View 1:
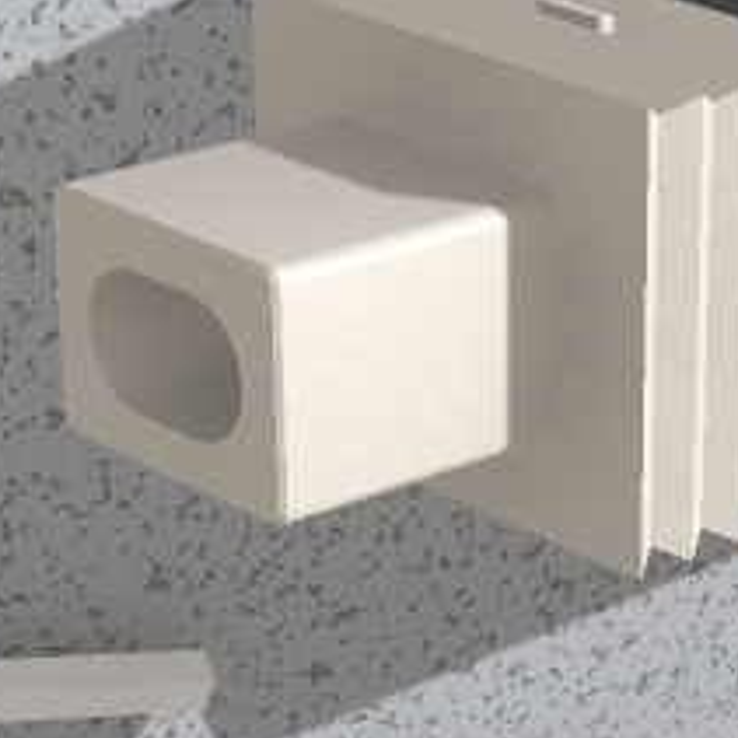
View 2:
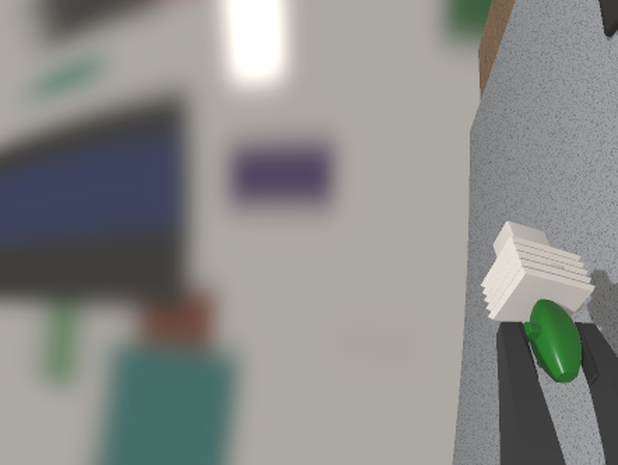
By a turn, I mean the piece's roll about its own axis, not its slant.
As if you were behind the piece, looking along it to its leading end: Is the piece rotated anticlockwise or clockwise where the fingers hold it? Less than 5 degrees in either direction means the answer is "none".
Clockwise

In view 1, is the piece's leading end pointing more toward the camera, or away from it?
Toward
